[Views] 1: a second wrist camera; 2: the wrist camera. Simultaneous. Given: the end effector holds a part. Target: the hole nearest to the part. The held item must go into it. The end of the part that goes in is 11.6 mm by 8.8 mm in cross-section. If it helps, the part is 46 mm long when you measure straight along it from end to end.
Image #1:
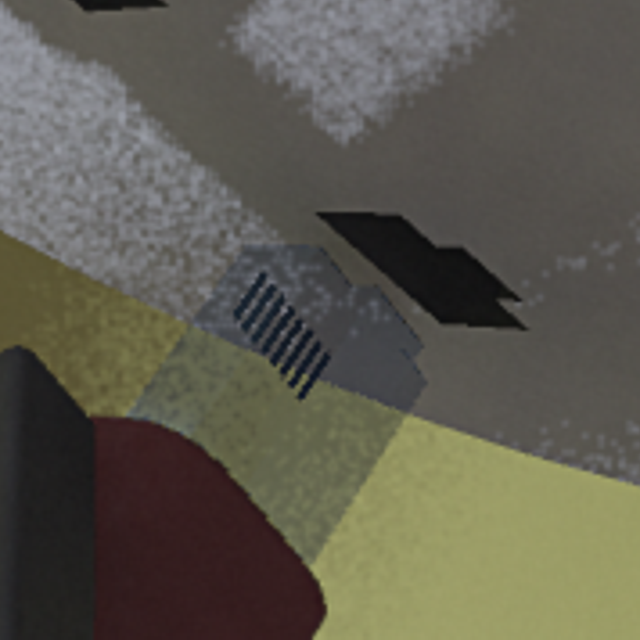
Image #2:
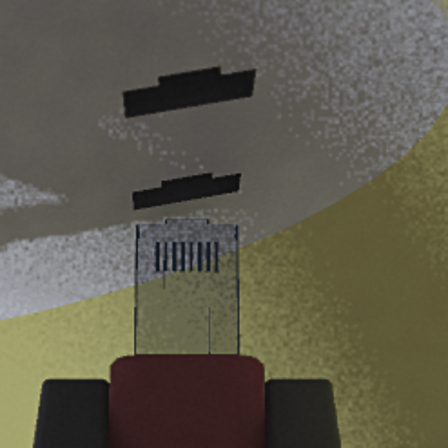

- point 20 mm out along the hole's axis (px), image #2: (220, 369)
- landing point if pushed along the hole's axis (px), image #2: (182, 204)
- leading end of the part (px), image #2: (187, 230)
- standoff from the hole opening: 3.2 mm
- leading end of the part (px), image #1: (338, 309)
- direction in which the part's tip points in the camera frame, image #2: [0.00, -0.90, 0.44]
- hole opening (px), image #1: (421, 270)

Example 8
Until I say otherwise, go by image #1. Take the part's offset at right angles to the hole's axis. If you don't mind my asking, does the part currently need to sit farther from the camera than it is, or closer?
closer

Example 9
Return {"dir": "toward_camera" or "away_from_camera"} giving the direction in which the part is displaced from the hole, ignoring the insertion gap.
{"dir": "away_from_camera"}
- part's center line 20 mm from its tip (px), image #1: (156, 583)
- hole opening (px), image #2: (186, 191)
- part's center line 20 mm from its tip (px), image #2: (187, 409)

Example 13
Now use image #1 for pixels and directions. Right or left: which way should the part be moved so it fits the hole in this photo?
right
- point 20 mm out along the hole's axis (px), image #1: (282, 584)
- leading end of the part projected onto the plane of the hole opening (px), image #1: (359, 263)
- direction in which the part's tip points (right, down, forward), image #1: [0.55, -0.63, 0.54]

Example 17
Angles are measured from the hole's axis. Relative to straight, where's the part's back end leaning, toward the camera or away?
It's leaning toward the camera.

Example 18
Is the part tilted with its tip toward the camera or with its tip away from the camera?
It's tilted 7° with its tip away from the camera.
